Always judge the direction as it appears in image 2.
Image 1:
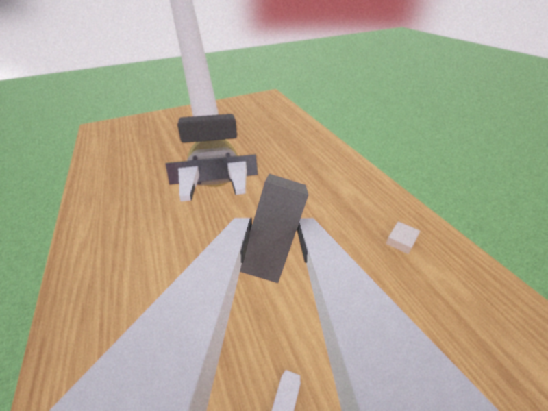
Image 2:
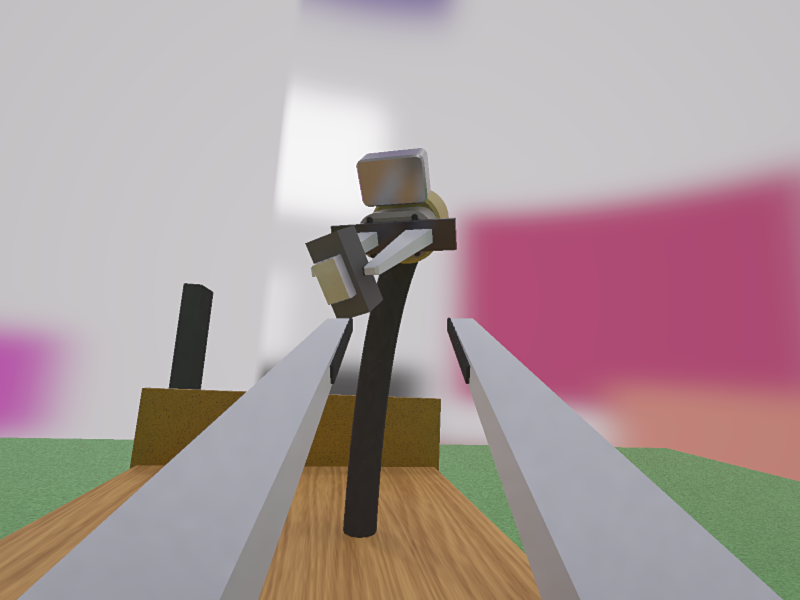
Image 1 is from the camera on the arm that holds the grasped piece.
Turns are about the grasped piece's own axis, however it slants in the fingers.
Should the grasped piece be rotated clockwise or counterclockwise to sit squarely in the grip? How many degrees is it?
17° clockwise
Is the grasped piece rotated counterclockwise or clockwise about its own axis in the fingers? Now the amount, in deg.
17° counterclockwise
